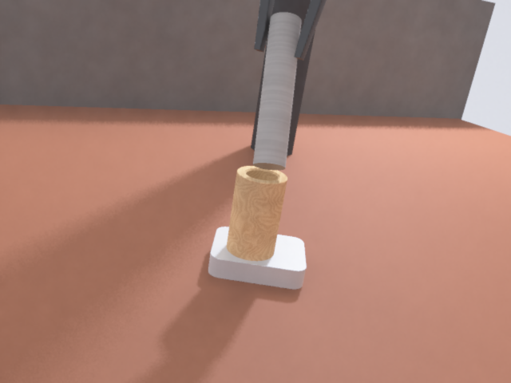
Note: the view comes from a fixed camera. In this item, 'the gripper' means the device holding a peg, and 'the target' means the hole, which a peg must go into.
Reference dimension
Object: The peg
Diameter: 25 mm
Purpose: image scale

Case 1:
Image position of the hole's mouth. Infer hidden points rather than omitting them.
(262, 174)

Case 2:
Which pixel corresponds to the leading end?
(269, 166)

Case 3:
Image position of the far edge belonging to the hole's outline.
(263, 169)

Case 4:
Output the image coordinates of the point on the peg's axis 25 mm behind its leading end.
(272, 135)

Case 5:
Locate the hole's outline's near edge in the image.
(261, 179)

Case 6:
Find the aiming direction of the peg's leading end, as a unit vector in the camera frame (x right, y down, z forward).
[-0.12, 0.98, -0.15]

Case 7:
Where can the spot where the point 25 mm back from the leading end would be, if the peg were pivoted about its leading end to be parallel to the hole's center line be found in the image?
(274, 135)

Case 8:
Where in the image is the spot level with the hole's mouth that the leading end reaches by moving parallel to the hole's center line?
(267, 177)

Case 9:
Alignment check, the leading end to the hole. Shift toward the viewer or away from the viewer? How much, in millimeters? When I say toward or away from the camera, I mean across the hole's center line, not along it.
Can't tell exactly from this view: somewhere between 5 mm away and 16 mm away. A closer look or another angle would help.

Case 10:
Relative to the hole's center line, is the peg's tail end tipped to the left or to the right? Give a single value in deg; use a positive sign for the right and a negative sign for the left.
-3

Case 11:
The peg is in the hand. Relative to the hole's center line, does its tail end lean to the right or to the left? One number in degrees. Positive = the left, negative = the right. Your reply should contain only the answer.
+3

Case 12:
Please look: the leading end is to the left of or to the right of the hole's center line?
Right

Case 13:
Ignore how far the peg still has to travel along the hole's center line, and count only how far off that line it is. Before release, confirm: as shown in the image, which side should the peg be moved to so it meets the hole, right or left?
Left

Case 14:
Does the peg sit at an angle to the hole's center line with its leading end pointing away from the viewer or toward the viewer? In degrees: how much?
Toward, 29°

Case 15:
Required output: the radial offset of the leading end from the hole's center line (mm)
8 mm
